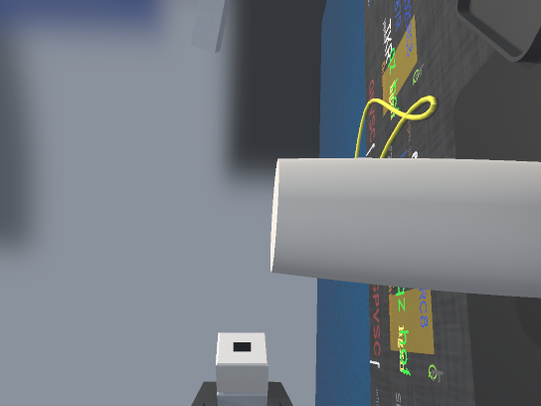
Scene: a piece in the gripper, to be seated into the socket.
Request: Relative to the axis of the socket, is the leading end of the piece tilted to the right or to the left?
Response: Left

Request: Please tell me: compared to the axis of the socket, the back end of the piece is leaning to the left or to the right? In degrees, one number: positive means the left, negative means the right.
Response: -14

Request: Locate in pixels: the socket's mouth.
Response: (242, 347)

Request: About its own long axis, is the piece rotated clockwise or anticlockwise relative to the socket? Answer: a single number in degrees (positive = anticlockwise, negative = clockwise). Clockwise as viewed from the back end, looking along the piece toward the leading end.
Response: -13

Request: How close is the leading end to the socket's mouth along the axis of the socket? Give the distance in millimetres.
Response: 63 mm

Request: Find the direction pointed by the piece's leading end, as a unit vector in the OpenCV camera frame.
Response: [-0.24, 0.81, 0.54]

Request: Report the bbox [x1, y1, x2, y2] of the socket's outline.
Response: [233, 342, 251, 351]

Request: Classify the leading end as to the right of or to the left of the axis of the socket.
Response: Left

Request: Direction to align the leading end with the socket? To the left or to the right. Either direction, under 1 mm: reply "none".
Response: Right

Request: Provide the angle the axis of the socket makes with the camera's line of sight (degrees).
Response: 46

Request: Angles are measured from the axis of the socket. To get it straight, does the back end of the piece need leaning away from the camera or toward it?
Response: Away from the camera

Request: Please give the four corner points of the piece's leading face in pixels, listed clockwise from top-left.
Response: (190, 45), (196, 44), (219, 51), (214, 53)

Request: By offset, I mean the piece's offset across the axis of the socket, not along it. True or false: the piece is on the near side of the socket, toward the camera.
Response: True

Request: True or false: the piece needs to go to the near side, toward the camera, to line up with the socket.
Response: False

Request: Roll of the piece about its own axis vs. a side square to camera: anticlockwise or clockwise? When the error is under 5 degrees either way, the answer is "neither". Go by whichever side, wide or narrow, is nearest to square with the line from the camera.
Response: Clockwise

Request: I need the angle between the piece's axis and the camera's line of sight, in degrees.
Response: 82

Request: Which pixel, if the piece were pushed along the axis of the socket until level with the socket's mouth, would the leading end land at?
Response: (218, 365)

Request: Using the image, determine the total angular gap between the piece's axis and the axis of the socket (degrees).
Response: 16
